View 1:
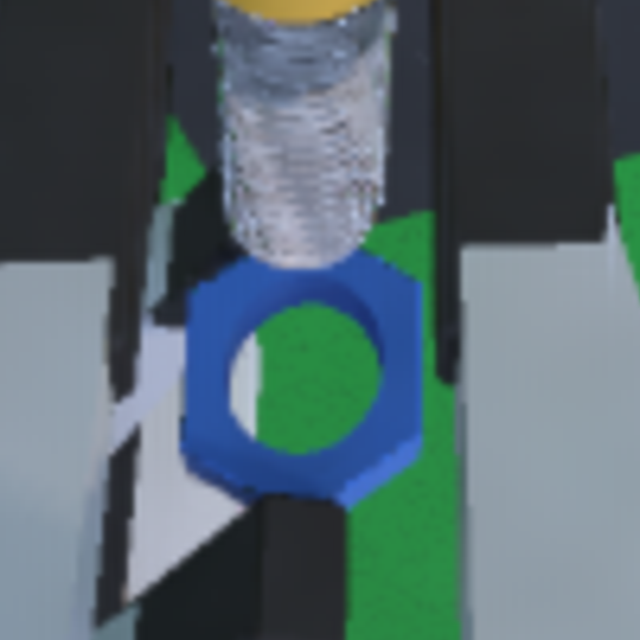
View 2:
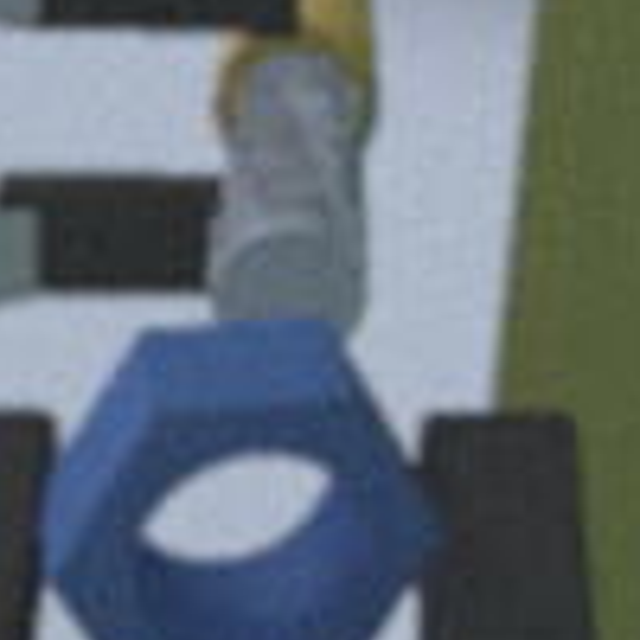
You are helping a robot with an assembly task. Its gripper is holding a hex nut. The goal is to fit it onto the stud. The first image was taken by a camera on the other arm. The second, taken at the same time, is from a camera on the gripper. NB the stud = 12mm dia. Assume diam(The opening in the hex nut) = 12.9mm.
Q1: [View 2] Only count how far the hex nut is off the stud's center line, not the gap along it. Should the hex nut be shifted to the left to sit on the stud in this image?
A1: No

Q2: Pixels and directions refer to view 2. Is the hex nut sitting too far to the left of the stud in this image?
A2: Yes

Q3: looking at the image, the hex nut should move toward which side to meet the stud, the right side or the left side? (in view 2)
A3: the right side

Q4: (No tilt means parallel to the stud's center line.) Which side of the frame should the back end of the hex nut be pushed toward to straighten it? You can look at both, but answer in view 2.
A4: Left

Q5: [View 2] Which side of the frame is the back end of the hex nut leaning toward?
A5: Right
